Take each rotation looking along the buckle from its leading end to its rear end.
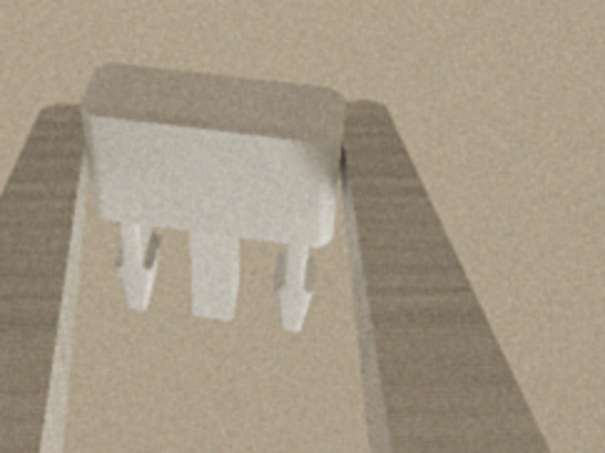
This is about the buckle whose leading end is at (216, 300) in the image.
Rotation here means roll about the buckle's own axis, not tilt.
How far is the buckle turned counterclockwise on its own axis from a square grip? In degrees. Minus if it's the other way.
+10
